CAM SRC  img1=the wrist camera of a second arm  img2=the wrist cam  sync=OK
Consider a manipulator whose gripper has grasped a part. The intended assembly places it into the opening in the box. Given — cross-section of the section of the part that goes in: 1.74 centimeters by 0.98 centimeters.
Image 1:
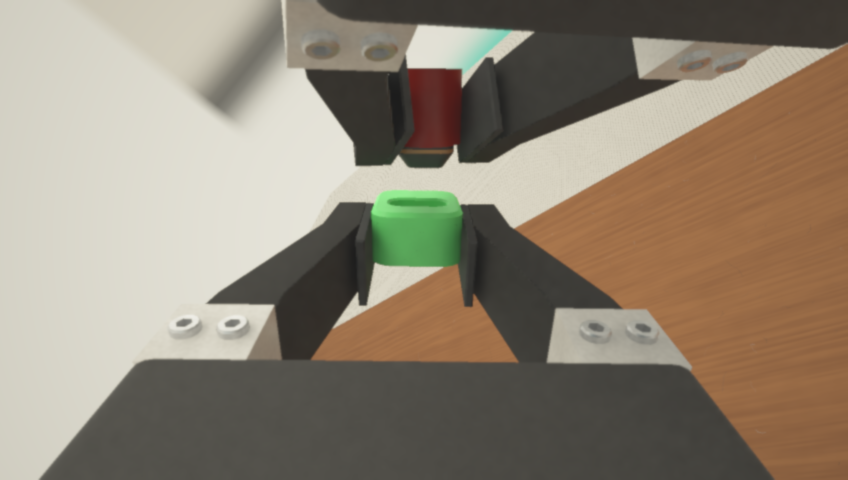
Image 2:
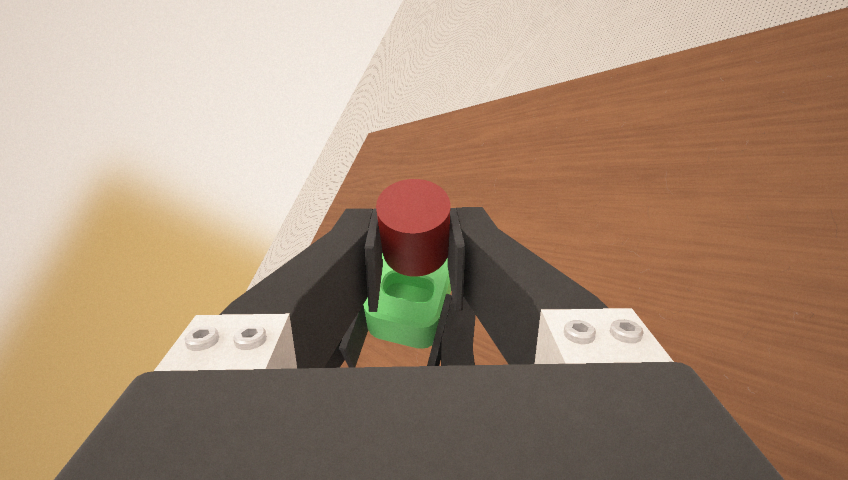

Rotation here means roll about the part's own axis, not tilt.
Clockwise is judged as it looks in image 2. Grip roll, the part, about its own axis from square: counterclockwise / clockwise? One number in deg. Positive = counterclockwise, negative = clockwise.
-19
